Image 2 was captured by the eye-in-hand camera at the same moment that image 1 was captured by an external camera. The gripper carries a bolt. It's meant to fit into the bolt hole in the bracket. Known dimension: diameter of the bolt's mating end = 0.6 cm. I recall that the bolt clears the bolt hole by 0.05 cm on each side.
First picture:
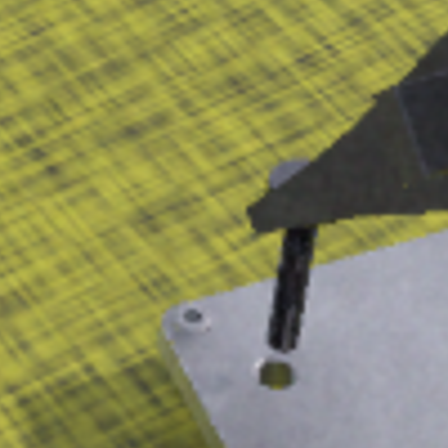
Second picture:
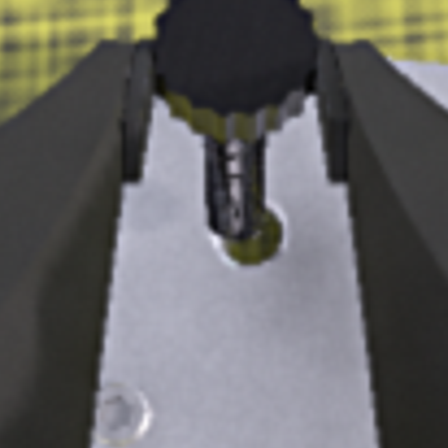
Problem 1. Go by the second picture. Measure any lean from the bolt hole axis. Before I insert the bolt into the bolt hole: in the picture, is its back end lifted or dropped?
Lifted
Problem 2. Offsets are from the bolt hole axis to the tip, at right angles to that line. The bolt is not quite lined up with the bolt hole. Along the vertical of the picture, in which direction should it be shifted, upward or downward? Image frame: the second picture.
Upward
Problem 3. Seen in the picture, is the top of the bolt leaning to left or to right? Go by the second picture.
right
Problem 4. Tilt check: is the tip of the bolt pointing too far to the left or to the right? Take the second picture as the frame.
left
